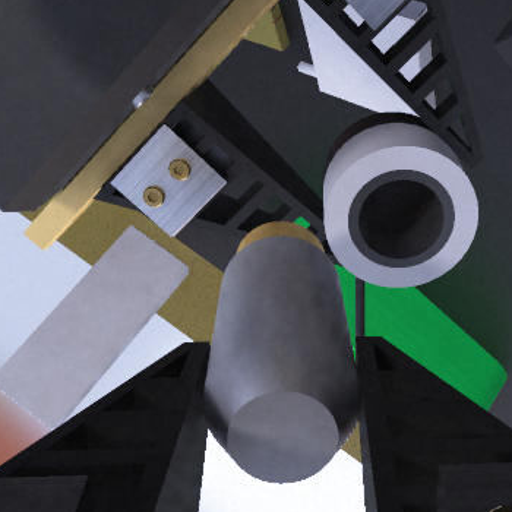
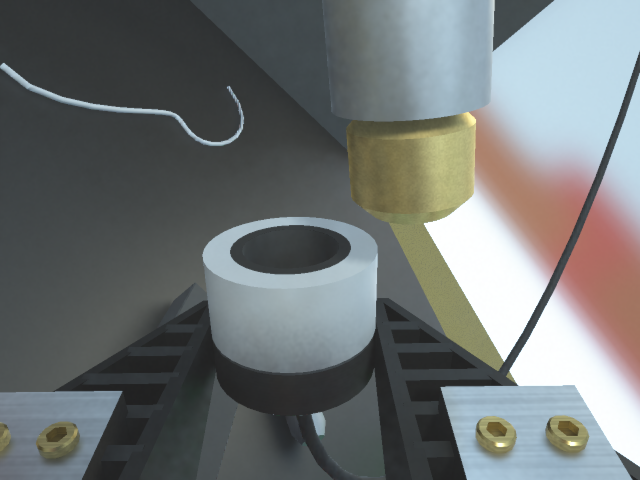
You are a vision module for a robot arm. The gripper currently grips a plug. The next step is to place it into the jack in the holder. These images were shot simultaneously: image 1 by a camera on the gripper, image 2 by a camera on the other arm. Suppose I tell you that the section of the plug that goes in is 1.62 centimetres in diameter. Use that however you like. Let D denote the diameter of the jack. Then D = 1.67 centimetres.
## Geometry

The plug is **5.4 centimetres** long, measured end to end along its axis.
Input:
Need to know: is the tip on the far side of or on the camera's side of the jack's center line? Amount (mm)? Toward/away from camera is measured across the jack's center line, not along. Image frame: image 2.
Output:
14 mm to the camera's side

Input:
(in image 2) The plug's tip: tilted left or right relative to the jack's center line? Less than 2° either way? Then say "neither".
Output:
right

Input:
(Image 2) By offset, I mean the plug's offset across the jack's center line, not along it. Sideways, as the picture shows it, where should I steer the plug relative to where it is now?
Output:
Further left

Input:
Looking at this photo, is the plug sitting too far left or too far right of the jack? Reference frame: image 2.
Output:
It's sitting too far right.
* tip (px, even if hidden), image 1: (280, 259)
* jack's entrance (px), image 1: (401, 220)
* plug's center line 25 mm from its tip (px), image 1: (281, 322)
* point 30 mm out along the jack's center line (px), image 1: (421, 295)
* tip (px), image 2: (411, 208)
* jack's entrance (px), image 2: (290, 247)
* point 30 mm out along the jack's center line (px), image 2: (282, 63)
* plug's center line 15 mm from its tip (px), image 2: (408, 95)
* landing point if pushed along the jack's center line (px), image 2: (407, 286)
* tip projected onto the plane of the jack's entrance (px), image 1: (282, 231)
